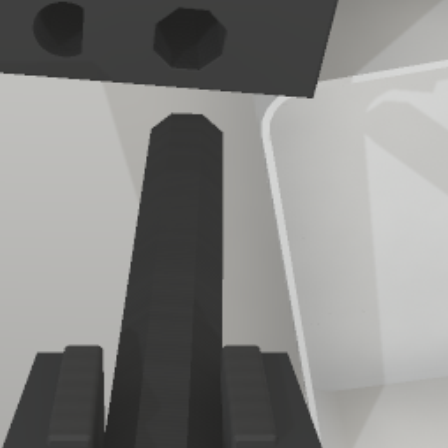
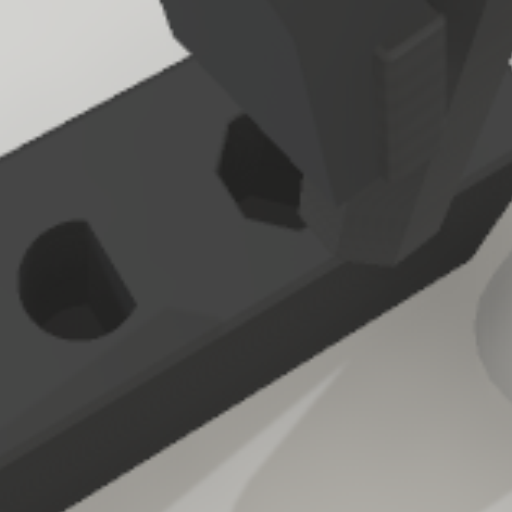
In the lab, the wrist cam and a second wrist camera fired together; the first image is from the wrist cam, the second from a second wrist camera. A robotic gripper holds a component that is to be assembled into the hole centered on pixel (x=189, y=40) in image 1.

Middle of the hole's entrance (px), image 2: (287, 161)

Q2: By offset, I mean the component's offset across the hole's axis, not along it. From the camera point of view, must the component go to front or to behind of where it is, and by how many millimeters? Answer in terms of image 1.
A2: To front, 14.2 mm

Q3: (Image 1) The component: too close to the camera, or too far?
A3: Too far
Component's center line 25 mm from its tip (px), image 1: (181, 217)
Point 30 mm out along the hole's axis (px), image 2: (312, 77)
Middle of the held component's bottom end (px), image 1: (186, 141)

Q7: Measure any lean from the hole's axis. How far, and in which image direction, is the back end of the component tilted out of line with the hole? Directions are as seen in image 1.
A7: 5° to the left

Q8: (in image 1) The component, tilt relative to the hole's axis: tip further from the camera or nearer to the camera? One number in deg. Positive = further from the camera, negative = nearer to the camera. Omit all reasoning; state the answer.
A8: 1
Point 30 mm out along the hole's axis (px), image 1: (194, 110)
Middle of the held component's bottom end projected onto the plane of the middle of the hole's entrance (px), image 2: (346, 249)
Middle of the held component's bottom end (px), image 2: (371, 195)
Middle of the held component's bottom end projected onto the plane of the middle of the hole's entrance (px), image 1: (183, 87)
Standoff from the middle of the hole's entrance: 22.8 mm
